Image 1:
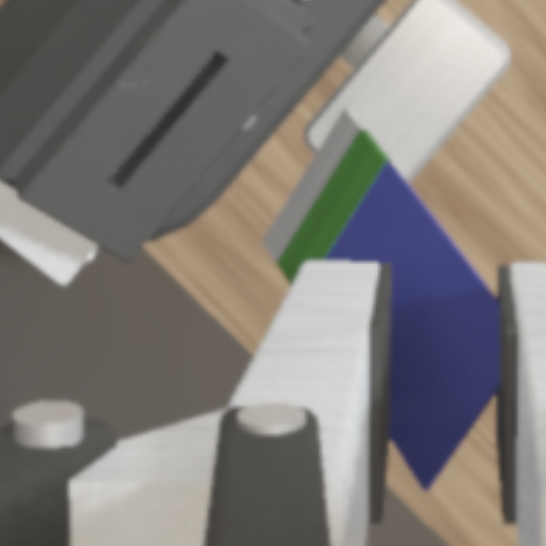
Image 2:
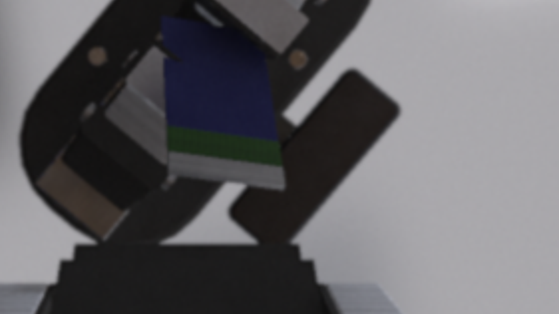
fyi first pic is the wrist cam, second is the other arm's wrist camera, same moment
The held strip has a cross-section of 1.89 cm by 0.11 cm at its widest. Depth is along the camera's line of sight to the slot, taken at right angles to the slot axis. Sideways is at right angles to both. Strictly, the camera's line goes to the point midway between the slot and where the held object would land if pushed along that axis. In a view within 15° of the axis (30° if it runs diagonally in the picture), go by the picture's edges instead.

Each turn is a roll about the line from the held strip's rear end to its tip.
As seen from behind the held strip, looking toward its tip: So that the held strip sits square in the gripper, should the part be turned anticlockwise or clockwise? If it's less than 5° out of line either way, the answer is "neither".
anticlockwise
